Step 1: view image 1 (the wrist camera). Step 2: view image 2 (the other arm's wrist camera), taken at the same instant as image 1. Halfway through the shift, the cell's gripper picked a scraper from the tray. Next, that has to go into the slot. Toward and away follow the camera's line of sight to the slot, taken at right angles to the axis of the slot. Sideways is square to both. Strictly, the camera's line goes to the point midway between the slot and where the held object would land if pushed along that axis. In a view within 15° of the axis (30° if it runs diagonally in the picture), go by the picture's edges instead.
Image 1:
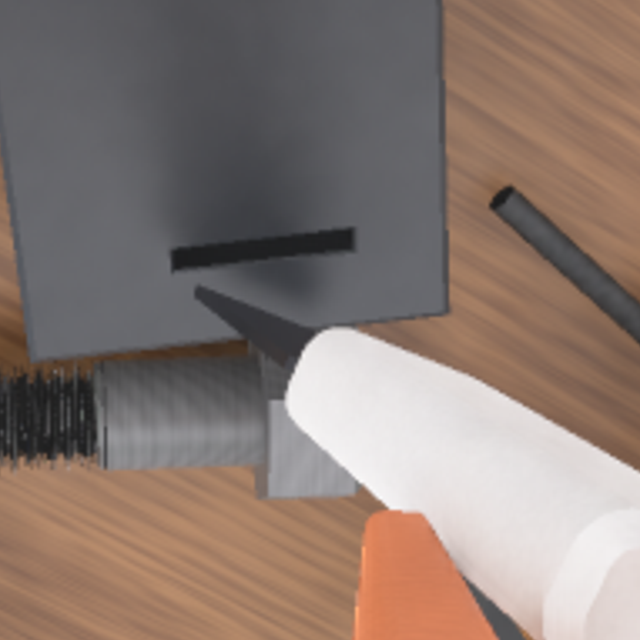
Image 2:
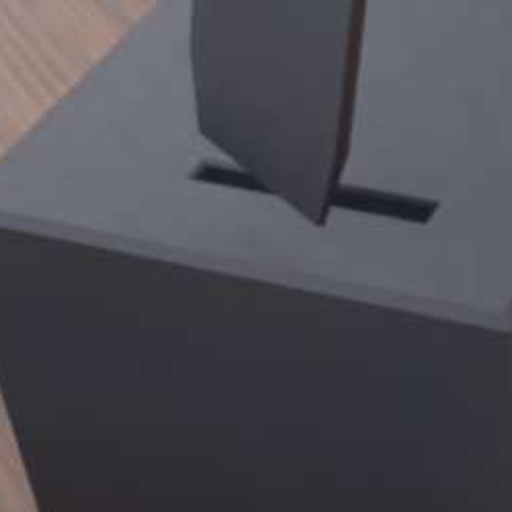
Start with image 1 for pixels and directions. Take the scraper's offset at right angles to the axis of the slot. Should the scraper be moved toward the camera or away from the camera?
toward the camera
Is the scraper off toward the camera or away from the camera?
away from the camera
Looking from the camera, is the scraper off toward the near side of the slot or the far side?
Far side
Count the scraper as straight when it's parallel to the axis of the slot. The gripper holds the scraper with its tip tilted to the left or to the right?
The tip is tilted to the left.
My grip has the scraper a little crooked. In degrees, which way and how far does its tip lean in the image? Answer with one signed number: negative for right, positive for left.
10°
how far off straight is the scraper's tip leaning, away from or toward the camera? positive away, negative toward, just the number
+8°
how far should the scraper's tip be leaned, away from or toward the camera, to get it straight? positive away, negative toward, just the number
-8°
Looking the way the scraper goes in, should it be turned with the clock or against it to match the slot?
Against it
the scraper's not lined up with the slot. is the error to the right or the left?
to the left
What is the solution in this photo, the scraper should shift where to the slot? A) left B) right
B
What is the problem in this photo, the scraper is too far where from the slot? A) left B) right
A
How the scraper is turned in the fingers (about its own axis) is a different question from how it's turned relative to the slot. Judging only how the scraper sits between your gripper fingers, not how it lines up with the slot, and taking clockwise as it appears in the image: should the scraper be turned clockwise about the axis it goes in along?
No
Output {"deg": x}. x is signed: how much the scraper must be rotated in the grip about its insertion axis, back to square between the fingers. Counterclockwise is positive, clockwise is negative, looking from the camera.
{"deg": 21}
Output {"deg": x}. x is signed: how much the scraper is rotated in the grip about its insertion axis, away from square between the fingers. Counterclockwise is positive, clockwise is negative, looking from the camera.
{"deg": -21}
